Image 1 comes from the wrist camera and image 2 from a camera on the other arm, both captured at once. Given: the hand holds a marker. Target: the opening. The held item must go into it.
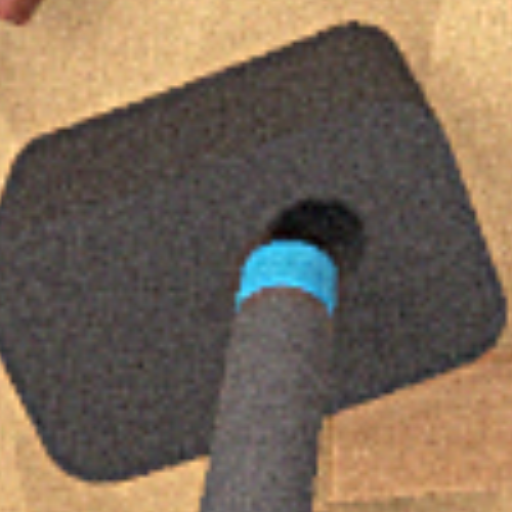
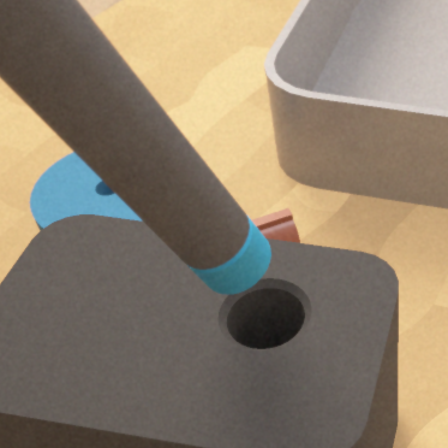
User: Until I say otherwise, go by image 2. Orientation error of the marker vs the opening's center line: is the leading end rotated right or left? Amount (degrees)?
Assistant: 19° right

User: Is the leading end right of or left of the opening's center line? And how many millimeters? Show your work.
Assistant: Leading end at [239, 264], opening at [265, 313]
Gap along the axis ≈ 8.9 mm
Pushed straight in, it lands at [247, 299]
Its miss has a component of 15.0 px left
Scale that way ≈ 5.94 px/mm
Offset = 15.0 / 5.94 = 2.5 mm
Answer: 2.5 mm left

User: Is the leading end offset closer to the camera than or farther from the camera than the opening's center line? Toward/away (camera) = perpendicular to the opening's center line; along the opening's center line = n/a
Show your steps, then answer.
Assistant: Image 2: leading end at [239, 264], opening at [265, 313]
Image 1: leading end at [290, 271], opening at [319, 248]
Let g be the gap along the axis, d the offset away from image 2's camera, and s the offset to the right in image 2
s ≈ -2.5 mm
In image 2 it looks 8.6 mm out along the axis: 0.64 g + 0.77 d + 0.01 s = 8.6
In image 1 it looks 2.2 mm out along the axis: 0.41 g - 0.74 d - 0.53 s = 2.2
Solving: g = 8.9 mm, d = 3.8 mm
Answer: farther

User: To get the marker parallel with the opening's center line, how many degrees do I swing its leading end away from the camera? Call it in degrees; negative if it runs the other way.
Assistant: -6
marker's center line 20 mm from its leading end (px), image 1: [275, 381]
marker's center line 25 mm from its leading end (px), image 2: [159, 175]
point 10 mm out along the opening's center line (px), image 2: [257, 273]
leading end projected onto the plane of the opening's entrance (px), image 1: [286, 245]
